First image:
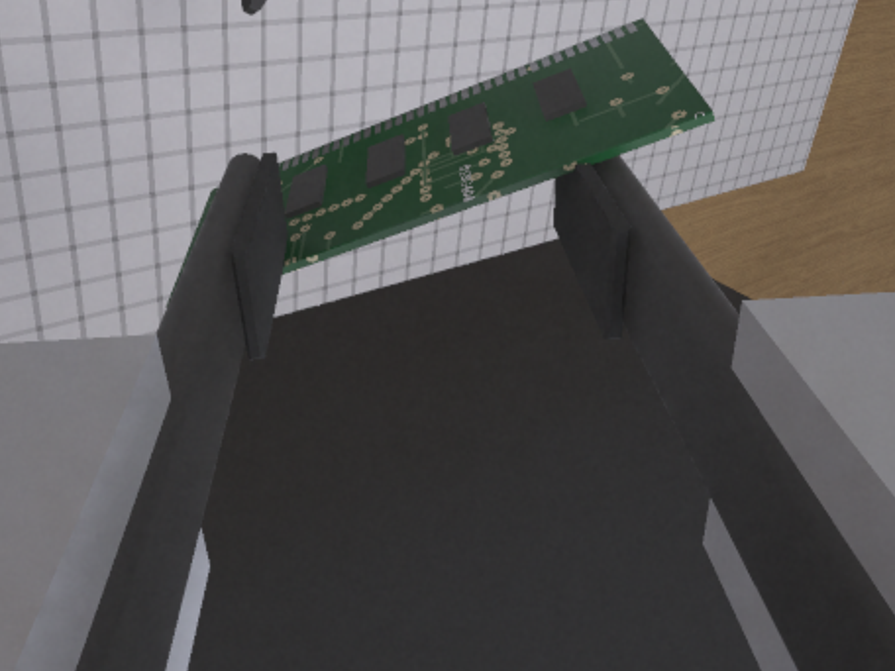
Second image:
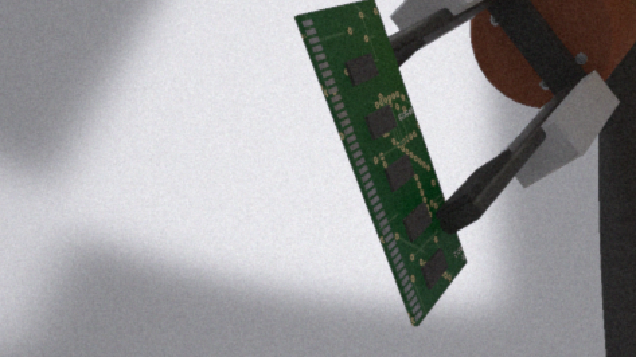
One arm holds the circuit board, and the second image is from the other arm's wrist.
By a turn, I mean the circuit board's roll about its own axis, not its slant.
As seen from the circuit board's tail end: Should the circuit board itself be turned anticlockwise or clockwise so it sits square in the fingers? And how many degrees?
20.6° clockwise
